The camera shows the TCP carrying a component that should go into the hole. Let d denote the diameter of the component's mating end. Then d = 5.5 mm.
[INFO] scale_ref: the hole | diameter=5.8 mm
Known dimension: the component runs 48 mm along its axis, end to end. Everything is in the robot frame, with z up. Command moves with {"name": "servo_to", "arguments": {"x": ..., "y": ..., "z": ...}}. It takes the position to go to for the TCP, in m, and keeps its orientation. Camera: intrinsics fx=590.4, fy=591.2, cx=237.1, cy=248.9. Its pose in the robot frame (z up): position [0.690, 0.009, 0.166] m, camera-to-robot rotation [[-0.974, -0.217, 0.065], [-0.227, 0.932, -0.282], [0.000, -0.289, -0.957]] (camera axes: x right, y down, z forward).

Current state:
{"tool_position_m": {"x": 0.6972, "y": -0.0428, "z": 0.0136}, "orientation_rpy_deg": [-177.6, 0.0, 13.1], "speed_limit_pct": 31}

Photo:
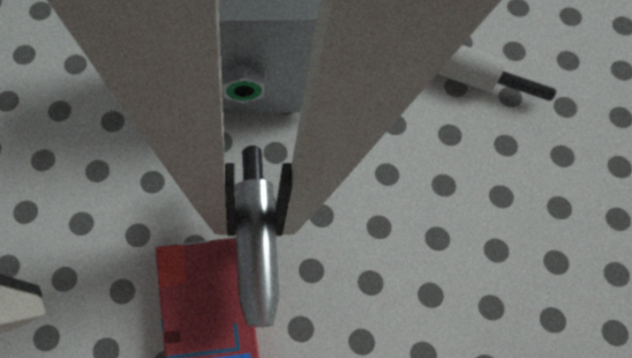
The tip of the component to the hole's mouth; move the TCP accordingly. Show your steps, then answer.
Now at {"x": 0.6972, "y": -0.0428, "z": 0.0136}
Move by {"x": 0.0056, "y": -0.0145, "z": 0.0037}
x: 0.6972 + 0.0056 = 0.7028
y: -0.0428 - 0.0145 = -0.0573
z: 0.0136 + 0.0037 = 0.0173
Final answer: {"name": "servo_to", "arguments": {"x": 0.7028, "y": -0.0573, "z": 0.0173}}
